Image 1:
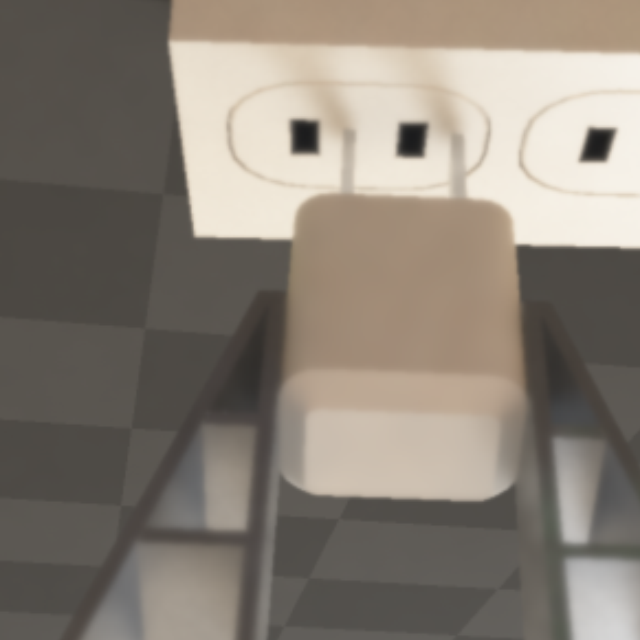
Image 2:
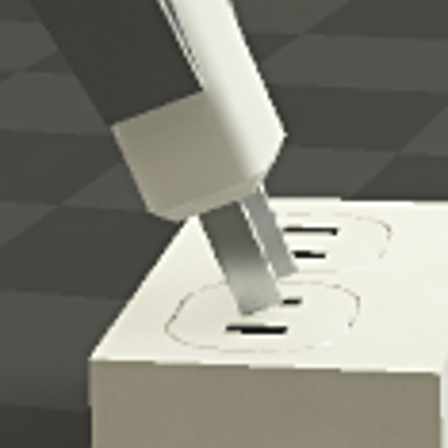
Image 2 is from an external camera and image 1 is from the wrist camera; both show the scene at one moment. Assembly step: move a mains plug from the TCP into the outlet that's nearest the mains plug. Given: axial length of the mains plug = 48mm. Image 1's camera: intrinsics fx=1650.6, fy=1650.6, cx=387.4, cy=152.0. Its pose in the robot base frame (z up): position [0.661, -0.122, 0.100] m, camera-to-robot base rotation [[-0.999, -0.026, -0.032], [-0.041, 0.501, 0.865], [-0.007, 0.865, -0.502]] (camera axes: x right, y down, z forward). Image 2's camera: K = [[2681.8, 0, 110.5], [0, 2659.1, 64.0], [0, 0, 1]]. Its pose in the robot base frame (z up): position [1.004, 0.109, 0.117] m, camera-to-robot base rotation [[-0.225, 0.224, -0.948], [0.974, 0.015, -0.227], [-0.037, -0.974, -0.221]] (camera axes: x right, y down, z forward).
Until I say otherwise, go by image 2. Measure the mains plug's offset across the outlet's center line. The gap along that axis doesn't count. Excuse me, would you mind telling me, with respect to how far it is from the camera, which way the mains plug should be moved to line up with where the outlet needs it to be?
Nearer the camera
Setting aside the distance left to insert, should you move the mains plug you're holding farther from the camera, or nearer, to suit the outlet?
Nearer
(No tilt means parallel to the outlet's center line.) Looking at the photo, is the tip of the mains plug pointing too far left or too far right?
It's pointing too far right.
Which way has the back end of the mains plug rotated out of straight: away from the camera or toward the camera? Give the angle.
Away from the camera, 3°
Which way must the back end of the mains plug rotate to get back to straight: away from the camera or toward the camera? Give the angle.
Toward the camera, 3°
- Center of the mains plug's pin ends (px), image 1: (402, 150)
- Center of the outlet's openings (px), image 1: (358, 139)
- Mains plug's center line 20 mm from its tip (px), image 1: (402, 263)
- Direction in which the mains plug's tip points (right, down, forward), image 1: [0.01, -0.62, 0.79]
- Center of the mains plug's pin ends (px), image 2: (271, 294)
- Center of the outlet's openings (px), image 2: (264, 314)
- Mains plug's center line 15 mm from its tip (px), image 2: (229, 198)
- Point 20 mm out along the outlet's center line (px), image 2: (260, 175)
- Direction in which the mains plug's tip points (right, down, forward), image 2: [0.40, 0.91, 0.14]
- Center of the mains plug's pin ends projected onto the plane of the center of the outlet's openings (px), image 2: (272, 303)
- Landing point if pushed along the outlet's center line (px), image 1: (402, 141)
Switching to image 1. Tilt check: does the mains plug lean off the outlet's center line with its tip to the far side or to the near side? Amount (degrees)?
22 degrees to the far side
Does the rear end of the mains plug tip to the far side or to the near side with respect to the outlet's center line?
Near side
